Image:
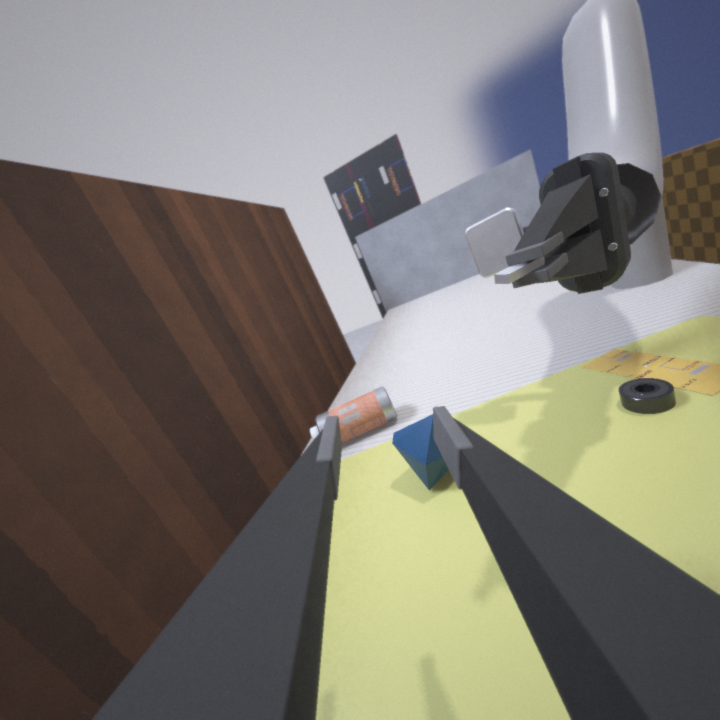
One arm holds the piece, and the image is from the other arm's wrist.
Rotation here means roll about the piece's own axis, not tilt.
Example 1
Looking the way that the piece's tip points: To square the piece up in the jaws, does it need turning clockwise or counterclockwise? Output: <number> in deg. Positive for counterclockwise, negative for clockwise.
-11
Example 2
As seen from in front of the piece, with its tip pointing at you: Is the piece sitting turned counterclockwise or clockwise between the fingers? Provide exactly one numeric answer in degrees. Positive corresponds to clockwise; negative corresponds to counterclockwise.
11
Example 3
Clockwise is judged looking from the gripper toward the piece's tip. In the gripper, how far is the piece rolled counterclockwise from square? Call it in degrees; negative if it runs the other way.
11
